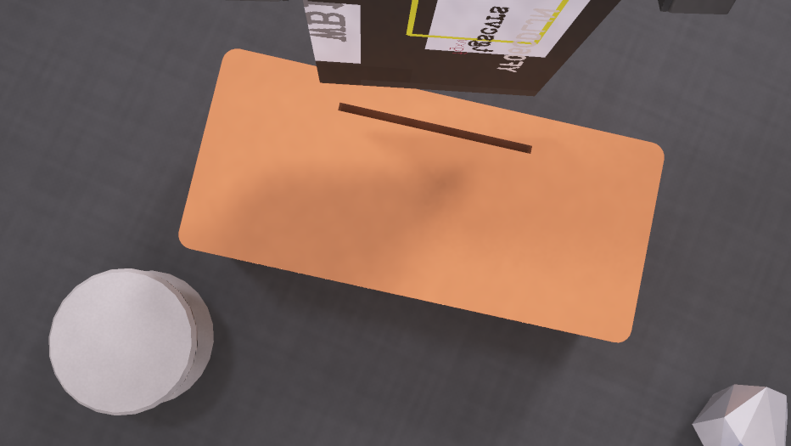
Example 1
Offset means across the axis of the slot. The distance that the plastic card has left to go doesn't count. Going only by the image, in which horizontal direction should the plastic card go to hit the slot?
Rightward
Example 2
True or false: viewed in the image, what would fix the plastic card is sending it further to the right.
True
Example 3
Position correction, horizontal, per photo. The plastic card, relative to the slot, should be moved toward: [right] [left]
Right
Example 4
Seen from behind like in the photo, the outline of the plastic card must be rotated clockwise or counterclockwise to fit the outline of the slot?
clockwise
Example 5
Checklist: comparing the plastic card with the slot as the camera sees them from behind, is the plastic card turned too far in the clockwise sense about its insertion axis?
No
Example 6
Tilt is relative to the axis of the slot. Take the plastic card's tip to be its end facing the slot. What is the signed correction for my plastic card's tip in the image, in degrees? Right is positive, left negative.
4°
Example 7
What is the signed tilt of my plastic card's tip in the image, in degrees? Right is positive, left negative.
-4°
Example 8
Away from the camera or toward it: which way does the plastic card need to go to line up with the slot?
toward
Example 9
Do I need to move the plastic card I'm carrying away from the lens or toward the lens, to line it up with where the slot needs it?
I need to move it toward the lens.
